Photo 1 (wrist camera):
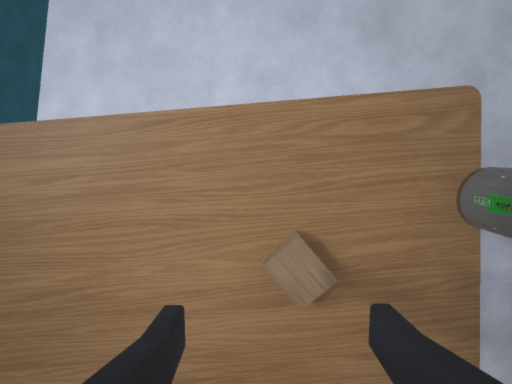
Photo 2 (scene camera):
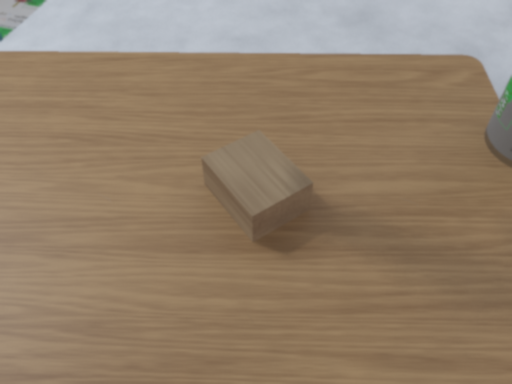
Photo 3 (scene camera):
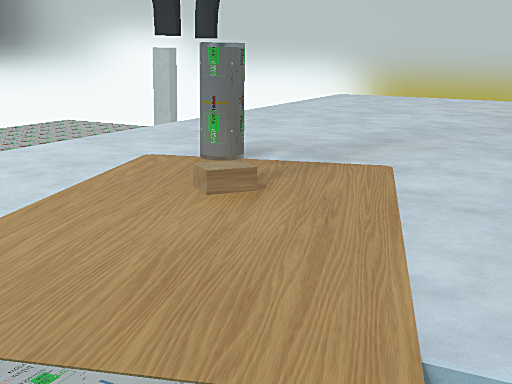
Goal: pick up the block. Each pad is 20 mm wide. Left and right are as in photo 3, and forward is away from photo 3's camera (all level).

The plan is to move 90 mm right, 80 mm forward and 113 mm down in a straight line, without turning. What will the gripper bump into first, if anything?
Nothing
